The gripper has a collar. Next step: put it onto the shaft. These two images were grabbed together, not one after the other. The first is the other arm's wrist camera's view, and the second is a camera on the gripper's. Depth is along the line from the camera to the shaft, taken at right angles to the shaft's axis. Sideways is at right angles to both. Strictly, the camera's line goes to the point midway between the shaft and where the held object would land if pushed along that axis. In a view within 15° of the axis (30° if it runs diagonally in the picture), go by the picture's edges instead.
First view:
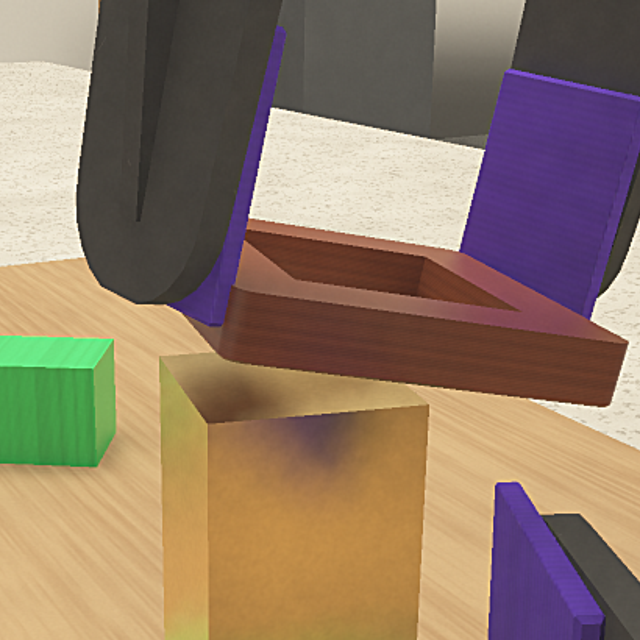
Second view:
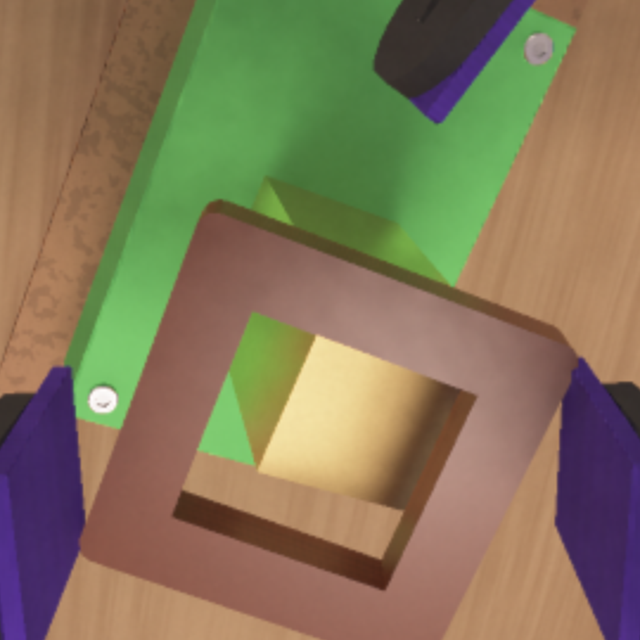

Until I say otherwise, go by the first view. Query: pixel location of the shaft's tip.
(286, 379)
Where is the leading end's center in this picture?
(352, 327)
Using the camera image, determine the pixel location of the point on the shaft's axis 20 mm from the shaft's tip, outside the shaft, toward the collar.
(289, 207)
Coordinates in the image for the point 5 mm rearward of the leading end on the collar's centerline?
(362, 286)
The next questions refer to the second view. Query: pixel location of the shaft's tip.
(384, 413)
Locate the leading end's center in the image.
(321, 431)
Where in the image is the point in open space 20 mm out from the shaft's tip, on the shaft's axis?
(429, 498)
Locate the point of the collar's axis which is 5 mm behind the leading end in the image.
(321, 448)
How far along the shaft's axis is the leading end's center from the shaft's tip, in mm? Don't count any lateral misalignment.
5 mm
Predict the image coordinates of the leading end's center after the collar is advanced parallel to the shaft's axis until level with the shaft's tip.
(313, 412)
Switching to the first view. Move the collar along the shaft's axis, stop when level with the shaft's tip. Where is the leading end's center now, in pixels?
(351, 366)
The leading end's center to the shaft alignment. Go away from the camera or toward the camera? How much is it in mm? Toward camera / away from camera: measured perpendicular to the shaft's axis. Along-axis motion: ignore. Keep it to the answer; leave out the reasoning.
5 mm toward
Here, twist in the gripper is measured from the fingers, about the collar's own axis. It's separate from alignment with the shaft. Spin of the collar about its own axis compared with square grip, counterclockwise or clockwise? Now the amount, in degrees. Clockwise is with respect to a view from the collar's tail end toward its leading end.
23° clockwise
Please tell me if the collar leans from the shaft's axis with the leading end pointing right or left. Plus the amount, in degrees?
11° left
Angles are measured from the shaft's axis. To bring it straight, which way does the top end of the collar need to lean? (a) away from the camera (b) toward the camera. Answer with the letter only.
b
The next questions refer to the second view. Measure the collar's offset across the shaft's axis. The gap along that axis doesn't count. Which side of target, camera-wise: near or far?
Near.
